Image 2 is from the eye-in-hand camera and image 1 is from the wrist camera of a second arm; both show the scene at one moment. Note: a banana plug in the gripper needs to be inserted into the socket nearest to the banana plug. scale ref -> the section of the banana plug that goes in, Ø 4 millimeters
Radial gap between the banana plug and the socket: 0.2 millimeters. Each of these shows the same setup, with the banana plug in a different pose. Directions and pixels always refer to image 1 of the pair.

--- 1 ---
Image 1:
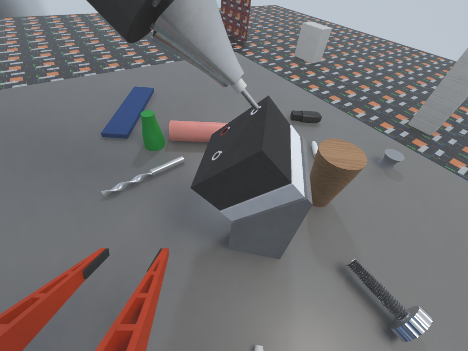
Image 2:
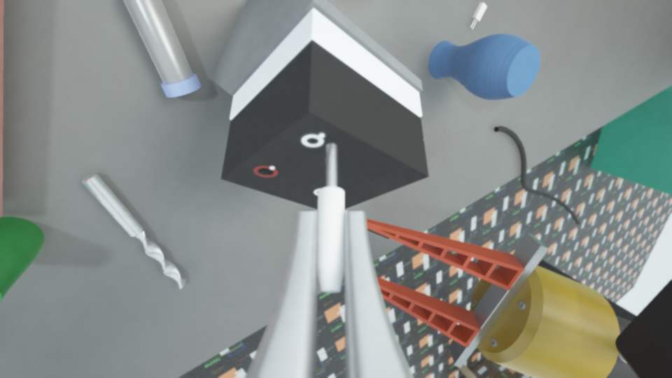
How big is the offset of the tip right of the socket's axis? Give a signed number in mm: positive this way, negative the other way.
2.6

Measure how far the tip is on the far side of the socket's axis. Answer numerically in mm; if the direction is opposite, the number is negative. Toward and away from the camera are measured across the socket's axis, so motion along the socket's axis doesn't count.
-6.2

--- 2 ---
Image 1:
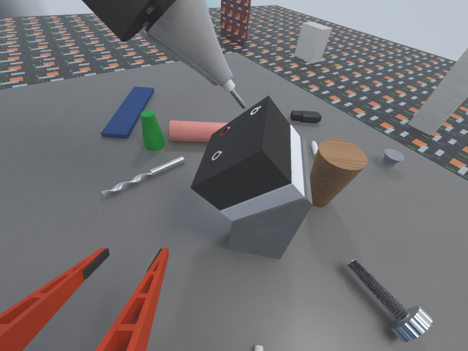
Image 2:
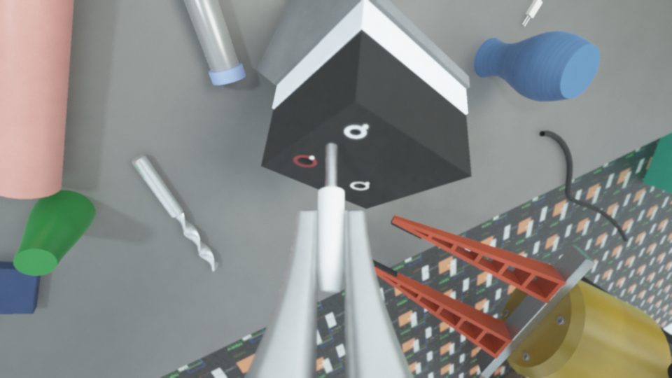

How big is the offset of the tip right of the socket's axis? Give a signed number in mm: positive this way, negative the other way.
-3.9

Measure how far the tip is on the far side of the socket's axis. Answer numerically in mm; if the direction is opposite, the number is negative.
7.1

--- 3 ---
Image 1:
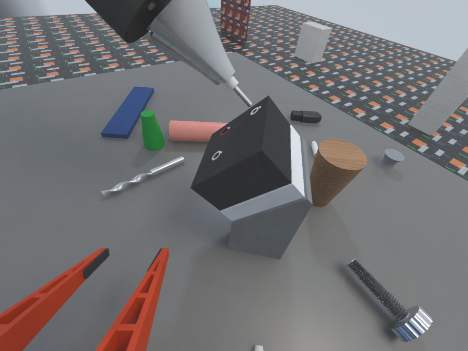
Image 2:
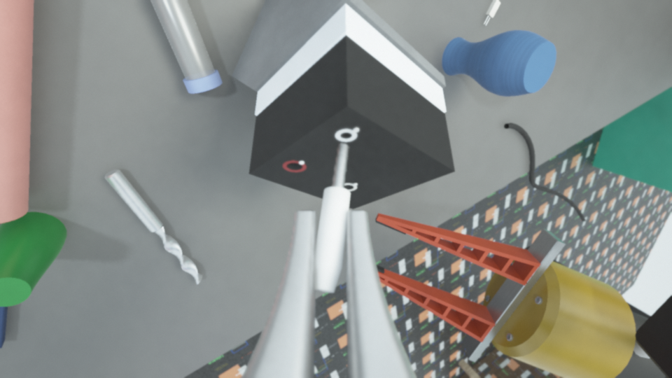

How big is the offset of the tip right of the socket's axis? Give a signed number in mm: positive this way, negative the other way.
0.5

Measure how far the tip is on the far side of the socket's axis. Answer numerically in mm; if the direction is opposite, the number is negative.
1.3

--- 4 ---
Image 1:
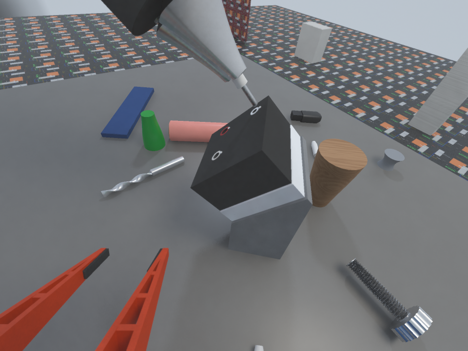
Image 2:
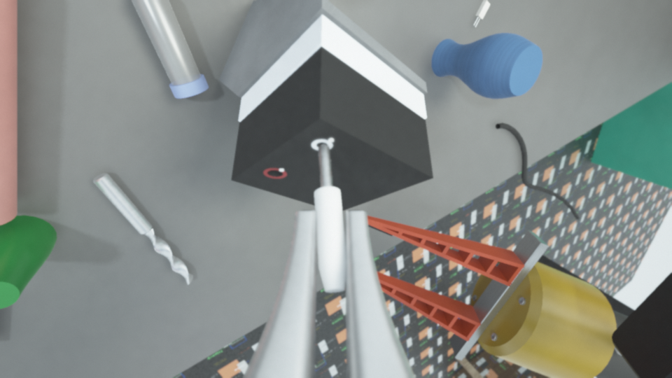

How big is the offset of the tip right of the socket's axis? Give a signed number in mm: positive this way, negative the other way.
3.3

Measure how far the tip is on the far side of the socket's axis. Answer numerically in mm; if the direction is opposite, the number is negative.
0.4

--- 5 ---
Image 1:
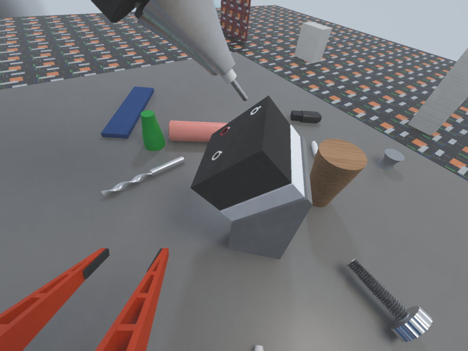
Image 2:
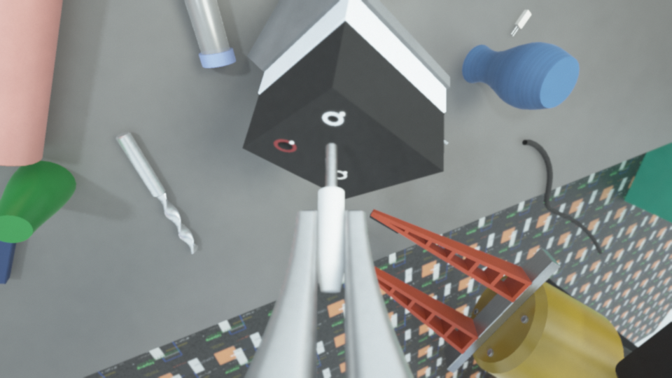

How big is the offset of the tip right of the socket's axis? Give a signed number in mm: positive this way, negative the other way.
0.4

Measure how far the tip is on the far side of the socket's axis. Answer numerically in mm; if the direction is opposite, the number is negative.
-1.1

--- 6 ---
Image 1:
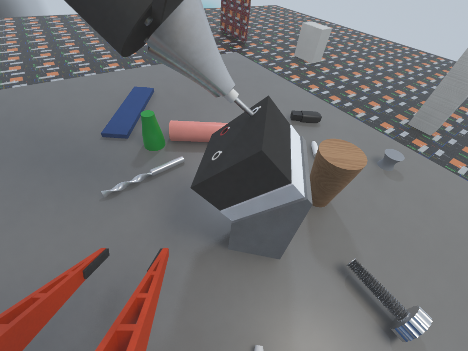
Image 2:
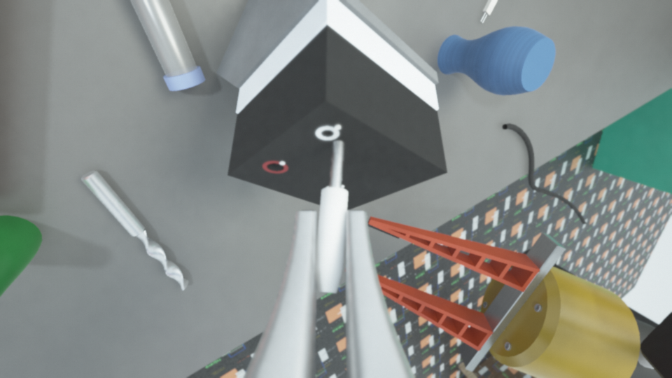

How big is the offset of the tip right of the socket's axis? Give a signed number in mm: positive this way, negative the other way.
-3.0

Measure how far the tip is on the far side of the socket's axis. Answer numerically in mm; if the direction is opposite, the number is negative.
-4.9
